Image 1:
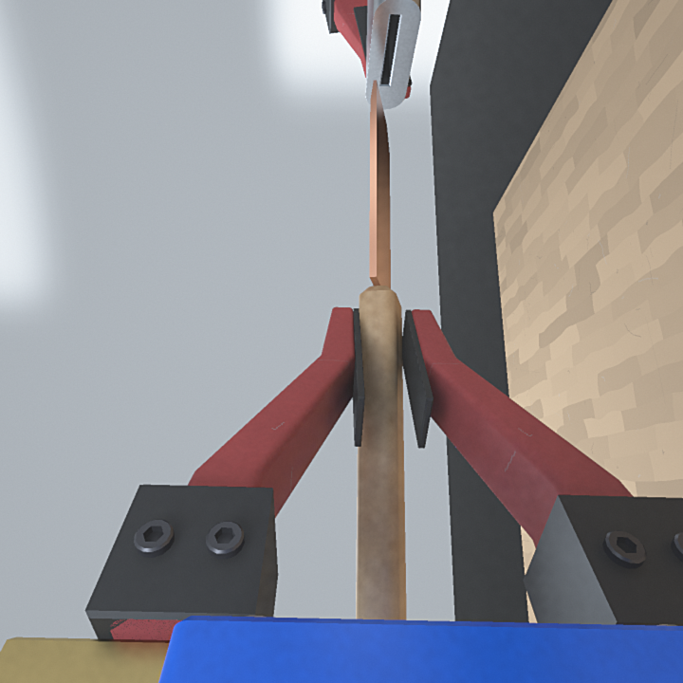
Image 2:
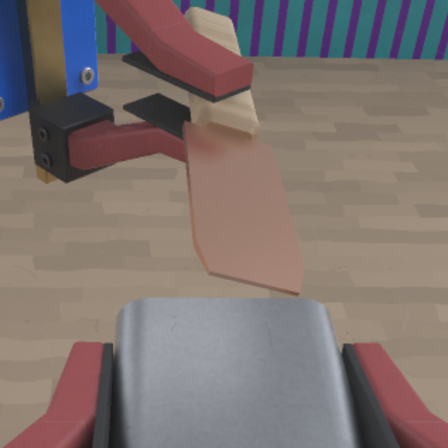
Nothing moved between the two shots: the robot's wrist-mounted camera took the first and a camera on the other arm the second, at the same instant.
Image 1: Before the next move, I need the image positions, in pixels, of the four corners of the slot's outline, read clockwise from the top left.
(390, 15), (400, 15), (389, 85), (380, 85)
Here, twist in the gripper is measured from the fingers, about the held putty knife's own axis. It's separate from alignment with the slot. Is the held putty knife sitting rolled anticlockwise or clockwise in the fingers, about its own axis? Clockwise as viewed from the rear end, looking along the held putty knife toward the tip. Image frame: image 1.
anticlockwise
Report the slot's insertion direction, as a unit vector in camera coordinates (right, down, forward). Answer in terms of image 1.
[0.03, -0.96, 0.27]
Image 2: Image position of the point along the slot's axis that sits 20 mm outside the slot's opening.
(204, 252)
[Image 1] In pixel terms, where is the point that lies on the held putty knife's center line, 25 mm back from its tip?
(380, 184)
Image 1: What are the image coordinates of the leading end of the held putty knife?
(380, 103)
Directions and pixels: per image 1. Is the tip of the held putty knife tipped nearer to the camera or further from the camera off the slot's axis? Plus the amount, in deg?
further, 1°
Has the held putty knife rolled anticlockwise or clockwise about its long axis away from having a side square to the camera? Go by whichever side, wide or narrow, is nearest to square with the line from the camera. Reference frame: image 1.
anticlockwise
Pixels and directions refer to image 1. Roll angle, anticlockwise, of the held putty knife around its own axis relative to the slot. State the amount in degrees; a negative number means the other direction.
16
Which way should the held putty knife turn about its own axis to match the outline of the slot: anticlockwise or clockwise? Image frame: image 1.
clockwise
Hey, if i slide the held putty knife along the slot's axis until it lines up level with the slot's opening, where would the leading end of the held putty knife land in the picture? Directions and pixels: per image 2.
(259, 316)
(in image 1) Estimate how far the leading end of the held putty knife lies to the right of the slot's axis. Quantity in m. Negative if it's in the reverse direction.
-0.002
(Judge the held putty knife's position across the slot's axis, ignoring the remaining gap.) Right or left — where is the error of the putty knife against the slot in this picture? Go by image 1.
Left
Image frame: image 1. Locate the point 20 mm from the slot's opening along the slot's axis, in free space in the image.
(389, 118)
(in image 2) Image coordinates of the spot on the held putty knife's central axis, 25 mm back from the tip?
(240, 206)
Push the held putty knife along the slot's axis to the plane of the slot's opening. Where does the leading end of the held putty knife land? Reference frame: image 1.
(380, 77)
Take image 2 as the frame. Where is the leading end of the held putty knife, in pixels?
(254, 284)
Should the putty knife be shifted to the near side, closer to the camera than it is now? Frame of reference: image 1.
Yes
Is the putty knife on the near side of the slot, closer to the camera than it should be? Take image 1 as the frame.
No
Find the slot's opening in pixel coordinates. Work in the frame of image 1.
(389, 53)
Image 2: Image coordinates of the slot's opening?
(210, 323)
